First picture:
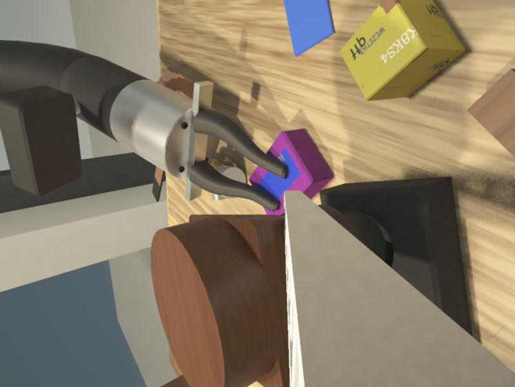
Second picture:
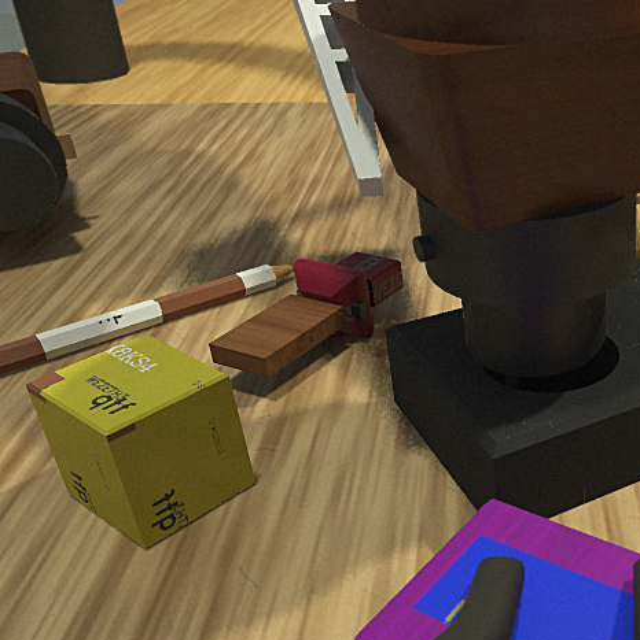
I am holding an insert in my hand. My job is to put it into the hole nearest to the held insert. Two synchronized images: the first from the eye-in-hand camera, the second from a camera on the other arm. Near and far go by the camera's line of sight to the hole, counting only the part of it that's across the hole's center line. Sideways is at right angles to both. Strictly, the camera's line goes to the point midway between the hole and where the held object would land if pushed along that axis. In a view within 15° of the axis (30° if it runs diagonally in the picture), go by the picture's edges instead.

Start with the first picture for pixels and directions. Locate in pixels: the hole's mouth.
(363, 245)
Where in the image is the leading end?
(358, 242)
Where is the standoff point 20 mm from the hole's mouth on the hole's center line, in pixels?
(336, 258)
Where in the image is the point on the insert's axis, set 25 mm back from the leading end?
(321, 257)
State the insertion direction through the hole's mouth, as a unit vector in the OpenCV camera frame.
[0.81, -0.21, 0.55]
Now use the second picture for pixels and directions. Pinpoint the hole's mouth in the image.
(550, 354)
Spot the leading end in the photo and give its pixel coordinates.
(536, 340)
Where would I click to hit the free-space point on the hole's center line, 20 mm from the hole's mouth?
(548, 277)
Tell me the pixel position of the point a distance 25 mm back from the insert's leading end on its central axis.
(531, 241)
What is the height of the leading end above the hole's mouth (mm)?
4.3
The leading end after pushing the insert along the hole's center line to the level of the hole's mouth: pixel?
(536, 356)
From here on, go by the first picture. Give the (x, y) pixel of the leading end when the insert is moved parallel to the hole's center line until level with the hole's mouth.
(364, 239)
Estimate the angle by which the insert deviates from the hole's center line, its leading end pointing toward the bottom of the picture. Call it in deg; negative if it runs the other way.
1
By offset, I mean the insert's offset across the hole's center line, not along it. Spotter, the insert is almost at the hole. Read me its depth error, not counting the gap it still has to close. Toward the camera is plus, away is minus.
+2.0 mm
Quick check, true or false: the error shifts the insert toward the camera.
True
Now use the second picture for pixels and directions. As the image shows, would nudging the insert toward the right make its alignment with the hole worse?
No
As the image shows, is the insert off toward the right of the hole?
No
